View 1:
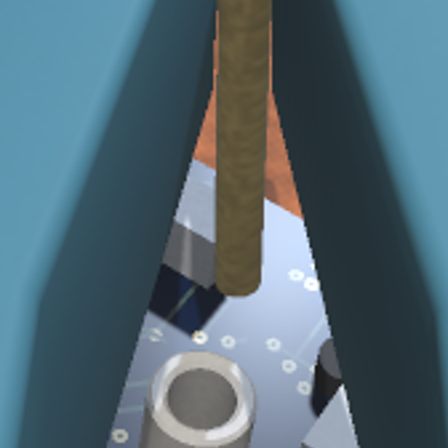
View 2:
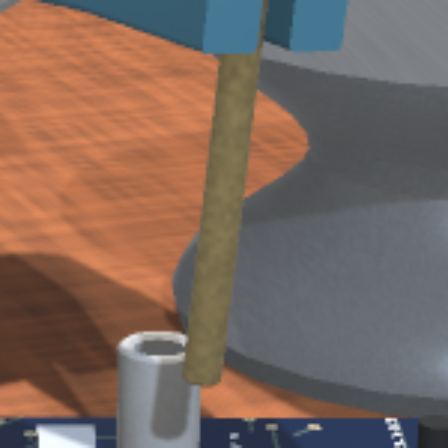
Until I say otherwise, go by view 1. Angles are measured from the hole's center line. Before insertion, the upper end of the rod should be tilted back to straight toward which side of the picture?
Right
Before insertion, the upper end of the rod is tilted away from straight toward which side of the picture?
Left
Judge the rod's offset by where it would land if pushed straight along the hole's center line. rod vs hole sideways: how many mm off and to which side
1.3 mm, right
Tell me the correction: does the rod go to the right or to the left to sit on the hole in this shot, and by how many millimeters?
To the left, 1.3 millimeters
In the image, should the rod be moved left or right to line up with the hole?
Left
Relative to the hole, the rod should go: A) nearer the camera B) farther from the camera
A
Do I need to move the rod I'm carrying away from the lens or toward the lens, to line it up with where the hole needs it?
I need to move it toward the lens.
